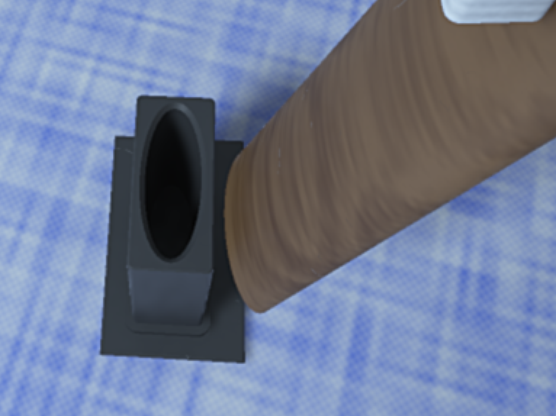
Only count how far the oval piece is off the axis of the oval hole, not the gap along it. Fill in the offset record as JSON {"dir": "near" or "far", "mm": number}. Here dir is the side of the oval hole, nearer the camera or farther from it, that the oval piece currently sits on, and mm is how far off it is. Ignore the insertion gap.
{"dir": "near", "mm": 8.3}
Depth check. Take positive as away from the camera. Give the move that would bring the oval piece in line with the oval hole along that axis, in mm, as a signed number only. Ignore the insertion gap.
+8.3
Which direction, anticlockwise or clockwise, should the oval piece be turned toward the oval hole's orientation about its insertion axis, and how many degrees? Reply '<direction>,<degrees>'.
clockwise,4
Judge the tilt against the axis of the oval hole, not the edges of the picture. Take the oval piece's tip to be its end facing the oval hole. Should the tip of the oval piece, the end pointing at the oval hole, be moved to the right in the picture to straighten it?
Yes
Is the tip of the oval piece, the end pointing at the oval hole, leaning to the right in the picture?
No
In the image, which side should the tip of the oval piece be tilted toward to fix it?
Right
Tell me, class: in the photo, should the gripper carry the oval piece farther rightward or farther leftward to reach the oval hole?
It should carry it farther leftward.
